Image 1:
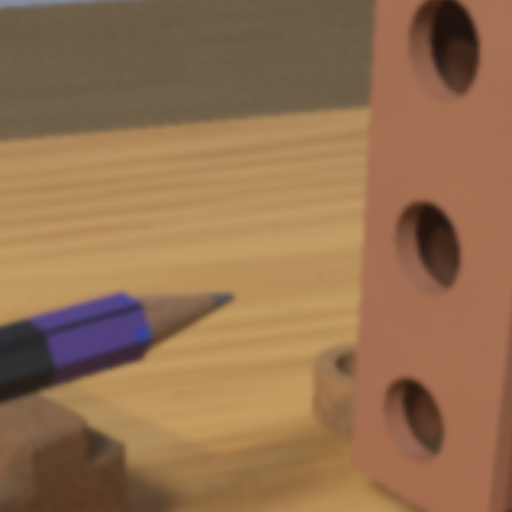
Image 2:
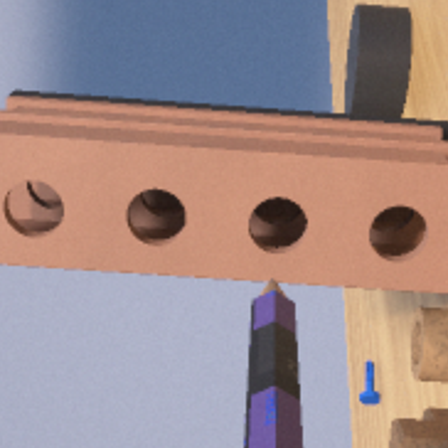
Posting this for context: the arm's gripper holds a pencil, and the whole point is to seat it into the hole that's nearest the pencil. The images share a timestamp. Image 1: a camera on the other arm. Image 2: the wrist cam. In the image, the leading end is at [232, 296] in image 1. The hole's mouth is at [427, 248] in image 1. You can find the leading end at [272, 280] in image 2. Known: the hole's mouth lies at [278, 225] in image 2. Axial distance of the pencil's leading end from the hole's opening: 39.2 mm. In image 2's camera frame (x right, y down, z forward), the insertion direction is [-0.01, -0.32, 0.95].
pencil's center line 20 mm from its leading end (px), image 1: [118, 329]
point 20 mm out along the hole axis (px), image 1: [332, 276]
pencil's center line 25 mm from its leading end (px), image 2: [272, 327]
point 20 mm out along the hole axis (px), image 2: [278, 251]
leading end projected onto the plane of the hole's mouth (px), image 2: [272, 225]
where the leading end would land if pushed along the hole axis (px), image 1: [427, 239]

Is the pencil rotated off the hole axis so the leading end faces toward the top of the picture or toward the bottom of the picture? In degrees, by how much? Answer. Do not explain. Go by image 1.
0°

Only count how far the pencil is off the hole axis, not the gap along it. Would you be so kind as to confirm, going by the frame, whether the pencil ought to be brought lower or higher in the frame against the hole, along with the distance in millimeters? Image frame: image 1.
Lower, 1.3 mm

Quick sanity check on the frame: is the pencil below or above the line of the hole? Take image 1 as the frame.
Above
